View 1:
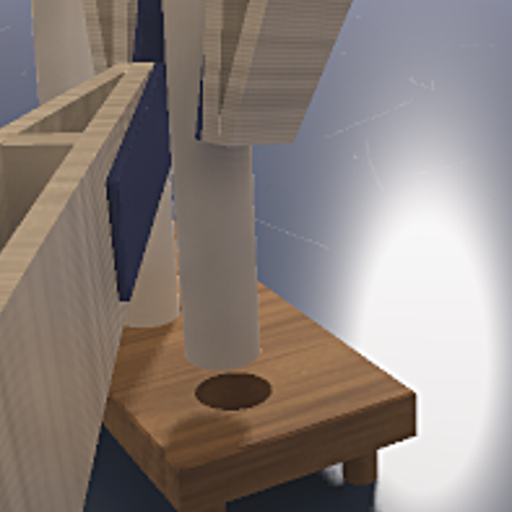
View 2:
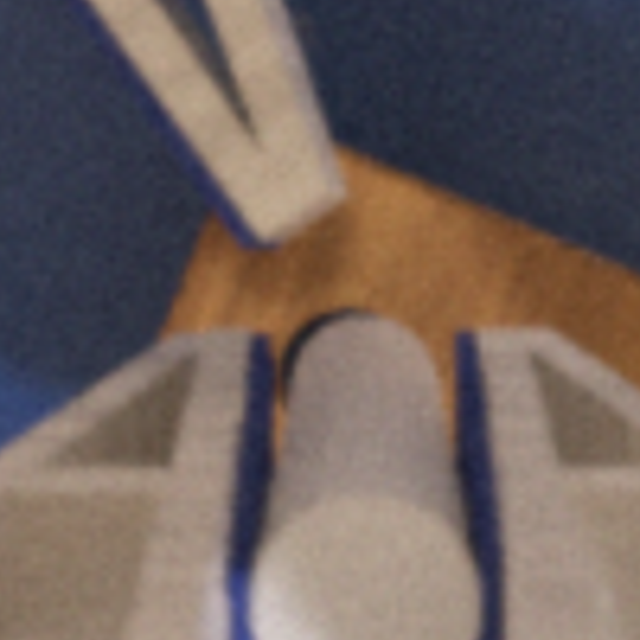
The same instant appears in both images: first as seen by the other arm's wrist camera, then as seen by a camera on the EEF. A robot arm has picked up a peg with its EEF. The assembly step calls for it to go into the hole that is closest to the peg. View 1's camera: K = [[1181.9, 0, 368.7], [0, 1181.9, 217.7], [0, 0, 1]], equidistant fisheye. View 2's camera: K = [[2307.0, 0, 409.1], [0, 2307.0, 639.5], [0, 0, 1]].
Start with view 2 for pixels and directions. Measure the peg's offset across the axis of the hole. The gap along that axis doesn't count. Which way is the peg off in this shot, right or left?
It's off to the right.
